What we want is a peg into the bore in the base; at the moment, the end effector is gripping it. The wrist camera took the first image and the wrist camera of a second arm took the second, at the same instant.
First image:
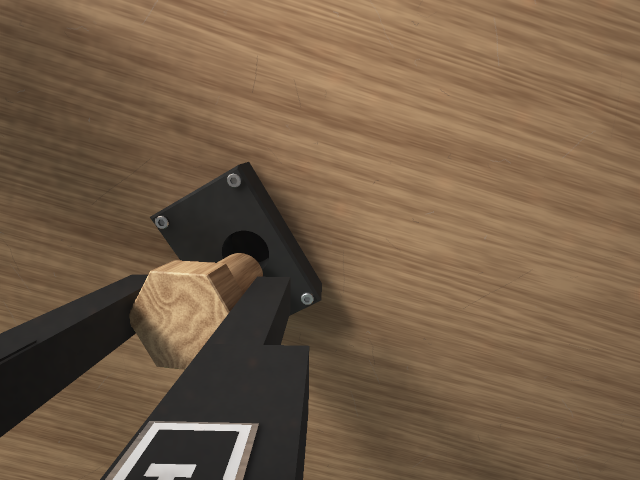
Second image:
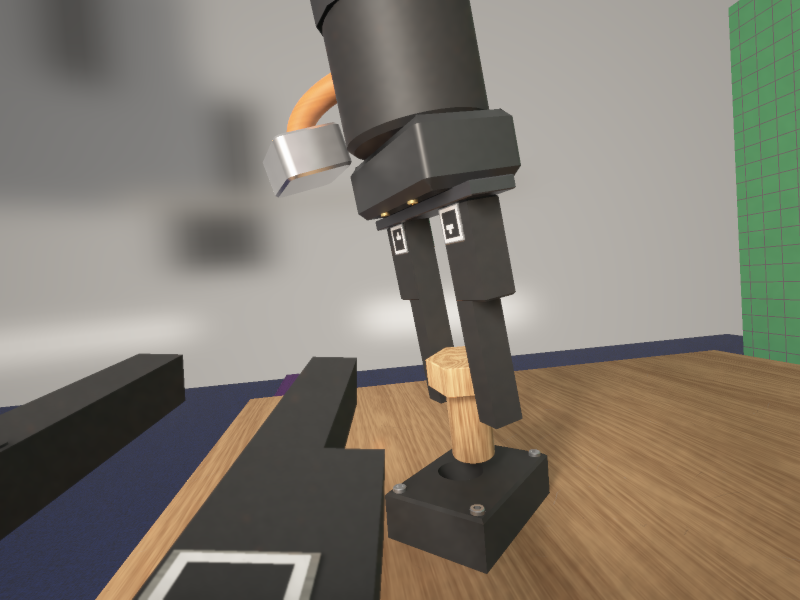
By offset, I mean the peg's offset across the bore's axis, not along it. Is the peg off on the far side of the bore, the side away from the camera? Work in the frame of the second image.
Yes
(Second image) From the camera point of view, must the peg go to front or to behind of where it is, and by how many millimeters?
To front, 3.9 mm
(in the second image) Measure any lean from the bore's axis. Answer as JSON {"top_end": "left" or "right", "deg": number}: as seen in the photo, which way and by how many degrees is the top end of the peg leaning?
{"top_end": "left", "deg": 2}
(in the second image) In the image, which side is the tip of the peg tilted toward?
Right
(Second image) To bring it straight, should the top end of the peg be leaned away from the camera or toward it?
Lean it 9 degrees away from the camera.
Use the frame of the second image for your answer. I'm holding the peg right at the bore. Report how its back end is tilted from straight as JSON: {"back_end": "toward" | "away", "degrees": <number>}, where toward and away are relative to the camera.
{"back_end": "toward", "degrees": 9}
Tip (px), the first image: (240, 275)
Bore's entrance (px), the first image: (245, 253)
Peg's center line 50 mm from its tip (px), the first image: (188, 316)
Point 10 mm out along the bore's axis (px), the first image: (240, 260)
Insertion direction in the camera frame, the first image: [0.02, -0.27, 0.96]
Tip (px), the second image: (473, 451)
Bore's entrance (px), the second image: (460, 470)
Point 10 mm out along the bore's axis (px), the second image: (459, 452)
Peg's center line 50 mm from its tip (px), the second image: (464, 365)
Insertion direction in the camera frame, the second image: [0.08, 1.00, 0.04]
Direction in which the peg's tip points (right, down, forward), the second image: [0.13, 0.97, 0.19]
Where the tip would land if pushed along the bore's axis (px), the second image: (474, 467)
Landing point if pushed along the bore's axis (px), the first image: (245, 268)
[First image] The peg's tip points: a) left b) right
b
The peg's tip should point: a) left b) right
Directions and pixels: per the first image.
a
